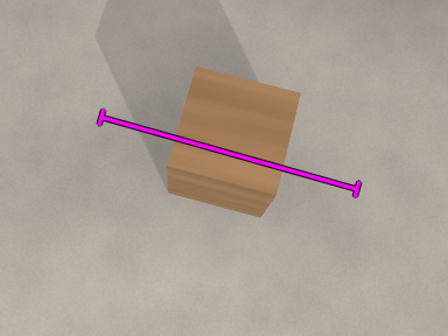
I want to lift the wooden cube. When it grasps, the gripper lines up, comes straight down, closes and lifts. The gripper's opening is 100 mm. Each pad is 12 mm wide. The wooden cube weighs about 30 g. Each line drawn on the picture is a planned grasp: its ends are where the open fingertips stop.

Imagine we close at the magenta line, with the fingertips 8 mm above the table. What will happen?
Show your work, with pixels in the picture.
Open fingertips: (101, 117) and (357, 189)
Way in: clear.
The fingers overlap it by 28 mm from their tips.
Width at the pads: 36 mm
Once gripped, the pads press on it head-on.
Weight: about 30 g
Center of mass: (230, 146), 1 mm horizontally from the middle of where it's gripped
The pads can hold that.
Answer: It's held firmly, and lifts cleanly.
